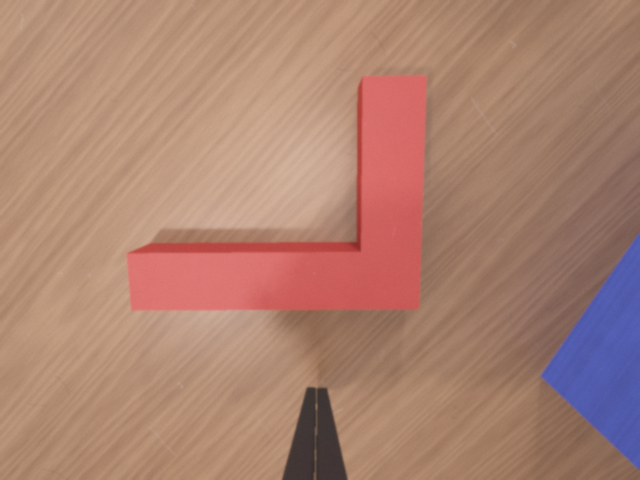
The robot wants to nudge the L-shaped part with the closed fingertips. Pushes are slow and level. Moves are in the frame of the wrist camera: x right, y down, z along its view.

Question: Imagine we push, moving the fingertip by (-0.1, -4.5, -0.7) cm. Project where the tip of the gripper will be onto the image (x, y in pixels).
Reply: (312, 260)

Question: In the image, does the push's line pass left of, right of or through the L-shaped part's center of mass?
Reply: Through it

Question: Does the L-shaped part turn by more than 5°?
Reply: No.

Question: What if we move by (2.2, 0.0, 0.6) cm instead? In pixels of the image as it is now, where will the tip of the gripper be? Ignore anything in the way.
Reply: (383, 392)
